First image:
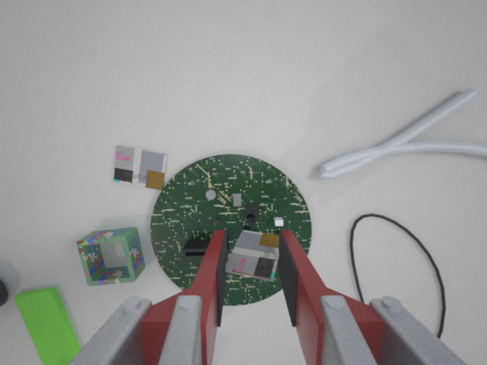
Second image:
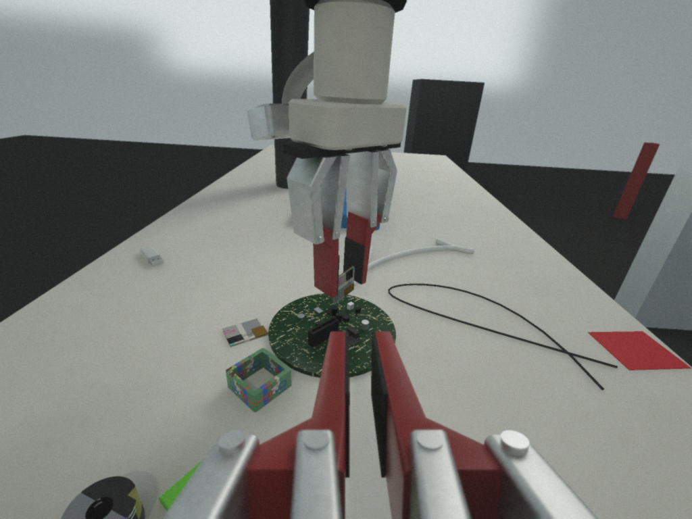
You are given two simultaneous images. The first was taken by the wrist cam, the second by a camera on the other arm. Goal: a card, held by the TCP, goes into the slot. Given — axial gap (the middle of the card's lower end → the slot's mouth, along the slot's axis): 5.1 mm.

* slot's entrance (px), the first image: (205, 253)
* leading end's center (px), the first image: (262, 234)
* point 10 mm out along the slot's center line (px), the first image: (202, 262)
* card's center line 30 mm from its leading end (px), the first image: (249, 272)
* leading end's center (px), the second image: (343, 296)
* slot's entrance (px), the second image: (323, 324)
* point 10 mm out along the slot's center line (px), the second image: (324, 314)
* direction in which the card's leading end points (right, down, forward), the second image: [0.01, 0.67, 0.75]
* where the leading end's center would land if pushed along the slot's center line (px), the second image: (343, 301)
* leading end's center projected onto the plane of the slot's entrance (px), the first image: (262, 230)
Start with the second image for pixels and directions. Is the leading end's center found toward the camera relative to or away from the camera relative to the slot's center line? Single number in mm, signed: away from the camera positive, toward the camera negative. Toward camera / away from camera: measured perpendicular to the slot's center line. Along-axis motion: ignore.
35.1
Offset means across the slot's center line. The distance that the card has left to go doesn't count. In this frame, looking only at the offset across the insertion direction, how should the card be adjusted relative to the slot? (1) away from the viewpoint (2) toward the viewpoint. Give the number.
2
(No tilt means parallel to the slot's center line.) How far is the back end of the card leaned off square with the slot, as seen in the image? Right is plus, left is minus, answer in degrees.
-3°
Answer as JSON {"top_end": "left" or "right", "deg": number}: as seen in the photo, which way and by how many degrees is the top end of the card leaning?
{"top_end": "left", "deg": 3}
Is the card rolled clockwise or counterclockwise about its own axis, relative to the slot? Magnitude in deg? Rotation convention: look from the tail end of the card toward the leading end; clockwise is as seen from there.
clockwise, 1 degree
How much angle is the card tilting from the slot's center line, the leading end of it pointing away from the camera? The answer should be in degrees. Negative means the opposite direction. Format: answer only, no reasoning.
21
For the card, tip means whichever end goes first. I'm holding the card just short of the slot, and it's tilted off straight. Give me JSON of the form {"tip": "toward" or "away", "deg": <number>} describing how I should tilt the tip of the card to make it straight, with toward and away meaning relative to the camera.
{"tip": "toward", "deg": 21}
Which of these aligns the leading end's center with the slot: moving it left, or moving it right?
left
